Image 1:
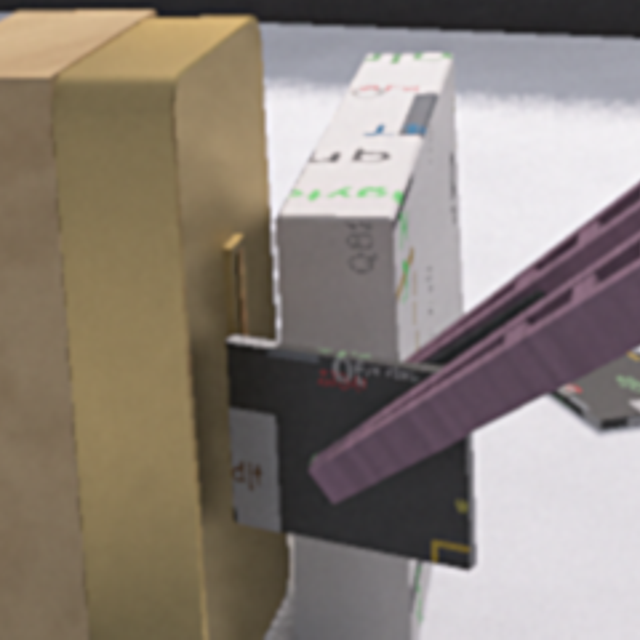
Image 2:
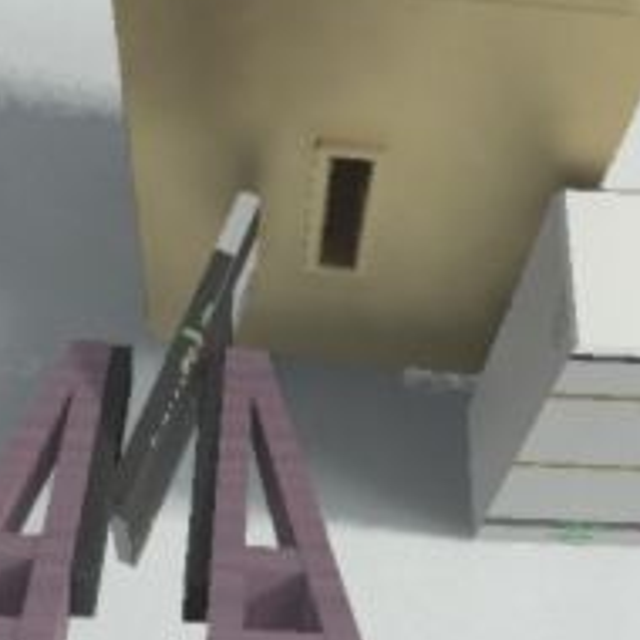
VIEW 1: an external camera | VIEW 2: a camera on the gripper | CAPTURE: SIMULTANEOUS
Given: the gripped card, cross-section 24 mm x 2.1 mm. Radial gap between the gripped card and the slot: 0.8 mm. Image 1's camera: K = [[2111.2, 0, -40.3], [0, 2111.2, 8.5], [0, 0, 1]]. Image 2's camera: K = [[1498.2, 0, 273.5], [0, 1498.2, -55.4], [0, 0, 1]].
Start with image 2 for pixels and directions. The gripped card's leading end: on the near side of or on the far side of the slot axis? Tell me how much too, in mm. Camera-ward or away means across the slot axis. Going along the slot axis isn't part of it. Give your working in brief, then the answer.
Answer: Image 2: leading end at x=248, y=242, slot at x=343, y=217
Image 1: leading end at x=233, y=429, slot at x=243, y=348
Let g be the gap along the axis, d the offset away from image 2's camera, and s the offset to the right in image 2
s ≈ -9.6 mm
In image 2 it looks 3.5 mm out along the axis: 0.9 g + 0.43 d + 0.01 s = 3.5
In image 1 it looks 10.2 mm across the axis (down is positive): 0.95 d - 0.32 s = 10.2
Solving: g = 0.4 mm, d = 7.5 mm
Answer: 7.5 mm to the far side
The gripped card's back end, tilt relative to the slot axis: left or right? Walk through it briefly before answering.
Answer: Leading end at x=248, y=242
30 mm back along its center line: x=129, y=514
If it were straight, that would be at x=212, y=536
The difference has a component of 85.8 px left
At about 10.54 px/mm, that's 85.8 / 10.54 = 8.1 mm
Its back end leans asin(8.1 / 30) = 16° that way, so its leading end points right
Answer: Left
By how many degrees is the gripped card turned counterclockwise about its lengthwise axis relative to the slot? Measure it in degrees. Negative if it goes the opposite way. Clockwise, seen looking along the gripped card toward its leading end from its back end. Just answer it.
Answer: -1
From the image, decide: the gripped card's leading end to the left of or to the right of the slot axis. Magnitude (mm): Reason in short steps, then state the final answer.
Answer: Leading end at x=248, y=242, slot at x=343, y=217
Gap along the axis ≈ 0.5 mm
Pushed straight in, it lands at x=248, y=238
Its miss has a component of 92.0 px left
Scale that way ≈ 9.62 px/mm
Offset = 92.0 / 9.62 = 9.6 mm
Answer: 9.6 mm left
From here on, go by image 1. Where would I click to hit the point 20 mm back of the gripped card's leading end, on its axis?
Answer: x=377, y=455
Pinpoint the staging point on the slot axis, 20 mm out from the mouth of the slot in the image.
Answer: x=398, y=355
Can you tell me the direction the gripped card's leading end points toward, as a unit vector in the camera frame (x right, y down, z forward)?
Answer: [-0.80, -0.04, 0.60]
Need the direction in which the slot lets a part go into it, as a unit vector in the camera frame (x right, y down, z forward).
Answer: [-0.93, 0.01, 0.37]
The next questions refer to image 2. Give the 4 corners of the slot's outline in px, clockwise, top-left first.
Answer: x=332, y=157, x=371, y=161, x=352, y=270, x=319, y=266
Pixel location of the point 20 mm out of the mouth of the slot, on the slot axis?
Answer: x=327, y=411
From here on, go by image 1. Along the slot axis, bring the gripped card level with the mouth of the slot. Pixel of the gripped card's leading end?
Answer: x=229, y=429
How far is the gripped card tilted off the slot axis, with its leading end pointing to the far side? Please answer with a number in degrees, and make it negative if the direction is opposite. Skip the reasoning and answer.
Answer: +15
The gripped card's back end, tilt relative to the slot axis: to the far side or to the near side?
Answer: Near side
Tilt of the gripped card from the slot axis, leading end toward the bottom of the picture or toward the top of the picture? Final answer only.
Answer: Up
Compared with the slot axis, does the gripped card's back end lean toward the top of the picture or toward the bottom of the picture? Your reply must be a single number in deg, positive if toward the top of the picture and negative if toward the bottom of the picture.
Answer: -6
